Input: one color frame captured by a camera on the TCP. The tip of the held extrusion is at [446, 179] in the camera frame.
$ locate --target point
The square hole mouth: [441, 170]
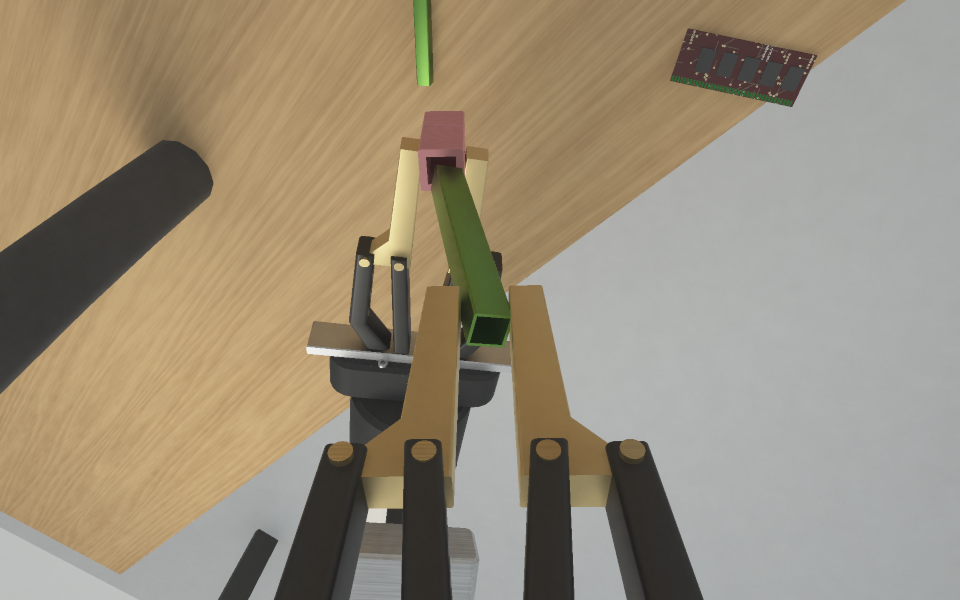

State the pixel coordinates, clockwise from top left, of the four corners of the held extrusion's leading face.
[435, 164], [463, 168], [457, 193], [430, 190]
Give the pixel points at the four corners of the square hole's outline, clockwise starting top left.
[425, 157], [455, 156], [456, 183], [427, 184]
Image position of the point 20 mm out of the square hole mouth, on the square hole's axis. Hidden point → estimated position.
[439, 197]
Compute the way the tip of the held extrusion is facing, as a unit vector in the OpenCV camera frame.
[-0.17, -0.60, 0.78]
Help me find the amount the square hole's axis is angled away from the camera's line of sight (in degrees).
25°
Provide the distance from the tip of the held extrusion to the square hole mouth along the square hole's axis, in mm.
1 mm
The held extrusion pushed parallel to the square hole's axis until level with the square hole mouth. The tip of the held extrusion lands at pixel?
[446, 177]
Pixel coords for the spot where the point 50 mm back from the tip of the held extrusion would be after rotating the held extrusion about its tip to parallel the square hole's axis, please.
[441, 256]
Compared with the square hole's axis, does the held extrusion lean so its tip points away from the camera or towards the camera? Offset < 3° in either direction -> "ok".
ok
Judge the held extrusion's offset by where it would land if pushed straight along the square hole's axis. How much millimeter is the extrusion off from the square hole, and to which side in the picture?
2 mm to the right
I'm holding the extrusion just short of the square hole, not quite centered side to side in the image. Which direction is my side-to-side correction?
Leftward.
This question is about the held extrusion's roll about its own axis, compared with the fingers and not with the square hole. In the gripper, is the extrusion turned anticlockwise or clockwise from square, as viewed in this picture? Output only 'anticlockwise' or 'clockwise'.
clockwise
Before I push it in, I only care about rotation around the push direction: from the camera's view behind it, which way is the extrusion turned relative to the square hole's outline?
Clockwise
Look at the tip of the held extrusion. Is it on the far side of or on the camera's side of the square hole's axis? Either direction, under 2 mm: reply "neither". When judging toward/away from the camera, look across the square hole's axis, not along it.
Far side
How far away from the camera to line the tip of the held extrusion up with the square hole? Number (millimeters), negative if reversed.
-3
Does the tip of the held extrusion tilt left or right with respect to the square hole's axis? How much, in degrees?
Left, 9°
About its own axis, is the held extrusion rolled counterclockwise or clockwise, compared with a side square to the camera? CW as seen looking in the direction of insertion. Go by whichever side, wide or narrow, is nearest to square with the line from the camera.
Clockwise
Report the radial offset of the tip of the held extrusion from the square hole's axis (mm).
3 mm
